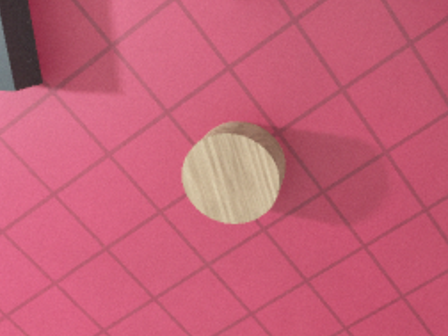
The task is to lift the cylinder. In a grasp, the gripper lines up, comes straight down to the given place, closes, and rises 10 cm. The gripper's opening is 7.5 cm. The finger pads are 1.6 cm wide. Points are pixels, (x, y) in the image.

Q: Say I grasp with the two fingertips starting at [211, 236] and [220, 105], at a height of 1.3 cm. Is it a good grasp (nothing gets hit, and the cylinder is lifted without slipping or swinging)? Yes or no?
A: Yes
